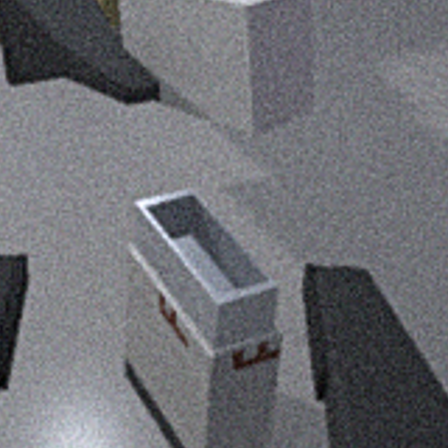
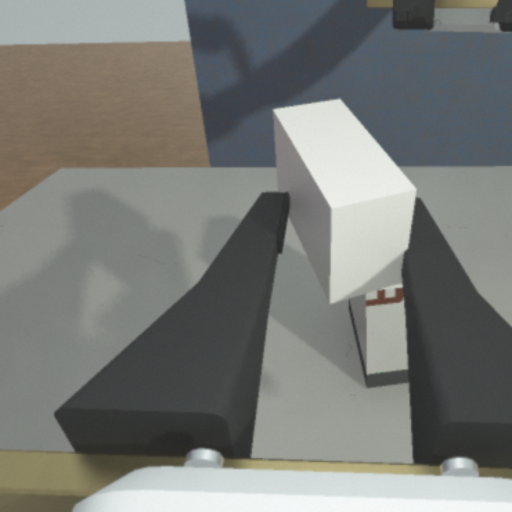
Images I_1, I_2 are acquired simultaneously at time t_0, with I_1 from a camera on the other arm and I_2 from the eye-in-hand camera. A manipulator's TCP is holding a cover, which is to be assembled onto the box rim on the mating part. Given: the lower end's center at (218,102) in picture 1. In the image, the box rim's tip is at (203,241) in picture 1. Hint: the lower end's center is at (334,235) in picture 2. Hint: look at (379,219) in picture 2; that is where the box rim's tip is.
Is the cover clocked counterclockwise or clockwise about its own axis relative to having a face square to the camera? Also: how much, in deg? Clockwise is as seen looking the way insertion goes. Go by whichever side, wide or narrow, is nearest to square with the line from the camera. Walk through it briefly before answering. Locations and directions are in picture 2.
Across its lower end, its midline runs from (300,243) to (366,227)
Square to the camera, that would run from (299,234) to (369,235)
So it's rolled about 22° counterclockwise
So: 22° counterclockwise
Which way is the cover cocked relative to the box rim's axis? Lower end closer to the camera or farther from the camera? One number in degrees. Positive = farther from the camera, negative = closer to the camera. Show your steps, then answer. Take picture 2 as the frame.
If it were straight, the cover would be seen about 58° from end-on
It's seen about 48° from end-on
Its top leans 58 - 48 = 10° closer to the camera, so its lower end points farther from the camera
So: 10
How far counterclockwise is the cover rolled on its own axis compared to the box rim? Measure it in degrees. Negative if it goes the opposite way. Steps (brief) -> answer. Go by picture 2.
Across its lower end, its midline runs from (300,243) to (366,227)
Matched to the box rim, that would run from (299,237) to (368,232)
So it's rolled about 14° counterclockwise
So: 14
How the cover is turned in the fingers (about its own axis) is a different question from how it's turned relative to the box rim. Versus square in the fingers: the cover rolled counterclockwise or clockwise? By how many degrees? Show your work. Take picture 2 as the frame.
Across its lower end, its midline runs from (300,243) to (366,227)
Square in the fingers, that would run from (299,233) to (369,236)
So it's rolled about 23° counterclockwise
So: 23° counterclockwise
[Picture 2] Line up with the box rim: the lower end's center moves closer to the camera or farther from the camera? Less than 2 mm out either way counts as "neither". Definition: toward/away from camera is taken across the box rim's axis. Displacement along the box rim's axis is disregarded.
farther
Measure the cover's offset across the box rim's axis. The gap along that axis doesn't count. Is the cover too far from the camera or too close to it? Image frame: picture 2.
Too close to the camera, by 33.0 mm.
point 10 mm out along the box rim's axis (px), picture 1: (206,204)
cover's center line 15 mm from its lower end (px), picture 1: (213,41)
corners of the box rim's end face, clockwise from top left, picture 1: (135,201), (191,187), (278,286), (217,304)
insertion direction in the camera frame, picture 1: [-0.03, 0.81, 0.59]
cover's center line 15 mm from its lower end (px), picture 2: (335,191)
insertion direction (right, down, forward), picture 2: [0.03, 0.91, 0.42]
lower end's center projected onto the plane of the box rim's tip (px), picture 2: (336,278)
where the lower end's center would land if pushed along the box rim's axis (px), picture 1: (214,153)
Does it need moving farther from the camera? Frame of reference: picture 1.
No.
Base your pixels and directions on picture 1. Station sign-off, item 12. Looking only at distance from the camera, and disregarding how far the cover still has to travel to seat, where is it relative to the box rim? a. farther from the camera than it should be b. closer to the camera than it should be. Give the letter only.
a
